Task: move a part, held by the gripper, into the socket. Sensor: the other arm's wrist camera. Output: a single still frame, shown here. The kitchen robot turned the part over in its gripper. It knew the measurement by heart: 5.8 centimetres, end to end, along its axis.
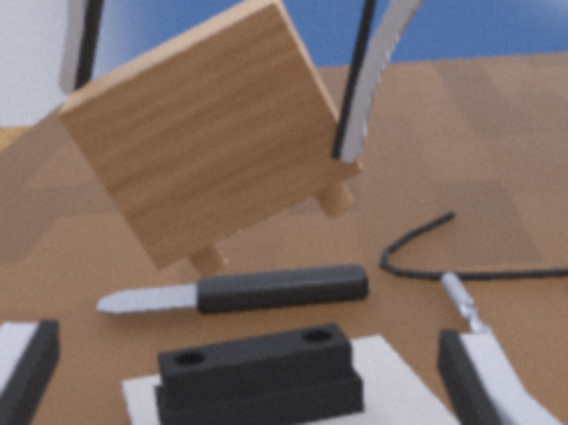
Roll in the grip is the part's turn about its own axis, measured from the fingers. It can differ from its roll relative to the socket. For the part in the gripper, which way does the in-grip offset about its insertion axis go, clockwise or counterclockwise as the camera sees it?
counterclockwise
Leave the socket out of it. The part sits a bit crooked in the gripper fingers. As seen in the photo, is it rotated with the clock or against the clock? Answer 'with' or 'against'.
against
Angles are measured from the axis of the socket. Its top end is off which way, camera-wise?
Toward the camera.
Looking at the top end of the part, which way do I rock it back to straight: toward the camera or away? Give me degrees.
Away from the camera, 6.6°
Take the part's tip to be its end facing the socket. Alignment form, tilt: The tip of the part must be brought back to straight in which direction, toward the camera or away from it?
The tip must be brought back 6.6° toward the camera.
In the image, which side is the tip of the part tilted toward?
Right
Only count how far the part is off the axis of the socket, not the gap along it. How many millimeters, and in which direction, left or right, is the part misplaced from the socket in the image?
8.4 mm, right
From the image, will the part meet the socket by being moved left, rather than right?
Yes
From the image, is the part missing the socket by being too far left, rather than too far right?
No
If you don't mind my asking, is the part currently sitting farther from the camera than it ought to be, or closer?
closer
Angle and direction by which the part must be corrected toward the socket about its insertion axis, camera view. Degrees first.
14.6° counterclockwise
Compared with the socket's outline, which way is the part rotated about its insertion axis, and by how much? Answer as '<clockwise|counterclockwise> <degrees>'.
clockwise 14.6
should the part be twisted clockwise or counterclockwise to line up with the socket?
counterclockwise
